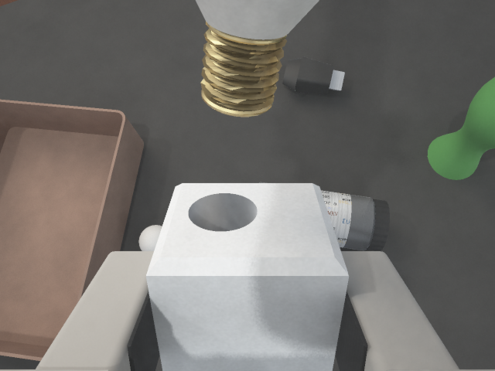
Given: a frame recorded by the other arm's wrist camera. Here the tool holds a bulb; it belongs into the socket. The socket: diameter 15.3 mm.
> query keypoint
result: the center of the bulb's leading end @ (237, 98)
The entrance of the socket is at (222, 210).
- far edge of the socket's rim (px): (223, 193)
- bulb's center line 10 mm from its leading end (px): (244, 46)
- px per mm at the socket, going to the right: 4.5
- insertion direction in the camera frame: [0.00, 0.87, 0.50]
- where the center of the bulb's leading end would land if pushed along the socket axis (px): (238, 211)
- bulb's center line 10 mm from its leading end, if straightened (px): (236, 42)

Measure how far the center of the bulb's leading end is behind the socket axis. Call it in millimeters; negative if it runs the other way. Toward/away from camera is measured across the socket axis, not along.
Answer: -0.4

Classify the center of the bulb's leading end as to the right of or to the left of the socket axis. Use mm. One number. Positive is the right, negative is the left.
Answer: +3.5

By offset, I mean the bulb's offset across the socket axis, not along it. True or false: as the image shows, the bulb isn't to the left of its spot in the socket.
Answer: True

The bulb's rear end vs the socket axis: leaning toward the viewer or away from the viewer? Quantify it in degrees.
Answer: 12° toward

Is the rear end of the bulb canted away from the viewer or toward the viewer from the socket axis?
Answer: toward
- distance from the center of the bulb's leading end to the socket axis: 3.5 mm
